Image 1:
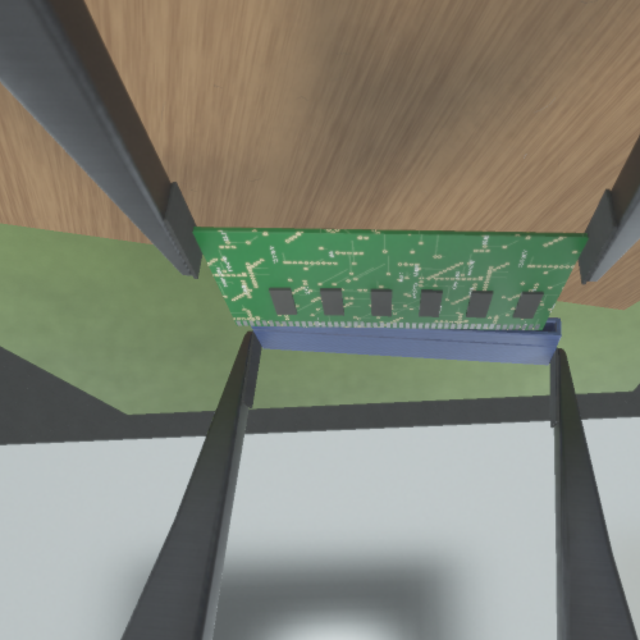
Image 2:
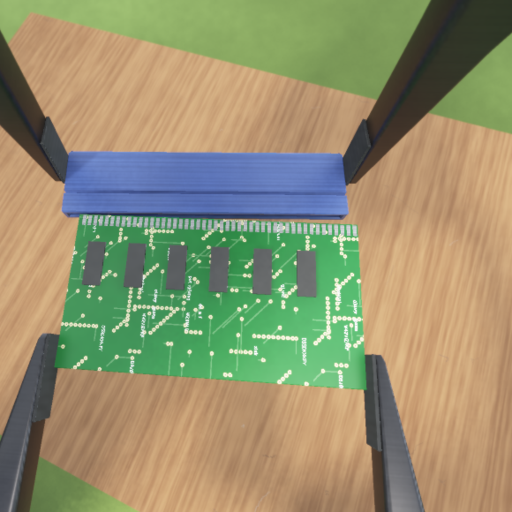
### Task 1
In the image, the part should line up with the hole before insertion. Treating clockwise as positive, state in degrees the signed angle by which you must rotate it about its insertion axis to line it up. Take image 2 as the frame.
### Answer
+4°
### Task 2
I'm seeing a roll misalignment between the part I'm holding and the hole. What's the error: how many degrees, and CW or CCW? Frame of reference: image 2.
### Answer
4° CCW
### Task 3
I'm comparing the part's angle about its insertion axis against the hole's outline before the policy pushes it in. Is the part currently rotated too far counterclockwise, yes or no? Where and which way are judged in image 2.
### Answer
Yes.
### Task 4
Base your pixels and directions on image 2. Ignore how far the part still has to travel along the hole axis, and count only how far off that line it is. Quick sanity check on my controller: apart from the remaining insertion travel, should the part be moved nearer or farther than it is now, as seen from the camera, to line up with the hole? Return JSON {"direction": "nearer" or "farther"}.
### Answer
{"direction": "farther"}
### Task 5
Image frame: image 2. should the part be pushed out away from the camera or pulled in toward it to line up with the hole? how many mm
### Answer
pushed out away from the camera, 4.3 mm
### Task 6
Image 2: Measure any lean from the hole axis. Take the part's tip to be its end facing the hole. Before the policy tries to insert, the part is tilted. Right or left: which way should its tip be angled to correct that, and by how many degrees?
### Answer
Left, 3 degrees
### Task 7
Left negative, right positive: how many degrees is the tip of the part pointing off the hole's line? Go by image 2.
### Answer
3°
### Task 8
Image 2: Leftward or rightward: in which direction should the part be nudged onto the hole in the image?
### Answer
Leftward
